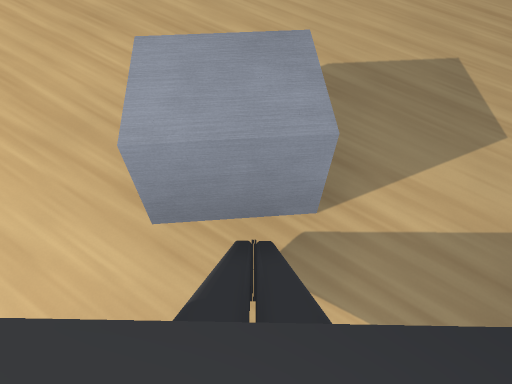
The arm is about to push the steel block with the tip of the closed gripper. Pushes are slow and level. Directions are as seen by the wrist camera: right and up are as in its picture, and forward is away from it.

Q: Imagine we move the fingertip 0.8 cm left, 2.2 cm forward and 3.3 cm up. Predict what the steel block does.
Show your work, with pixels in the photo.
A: The push goes from (253, 256) to (236, 176).
In the photo, it goes mostly up.
The center of mass is at (229, 128). Projected to the push's height, it's at (231, 152).
The push's line passes through the center of mass.
Pushing up, through the center of mass, slides it with almost no turn.
Answer: It slides along with almost no turn.
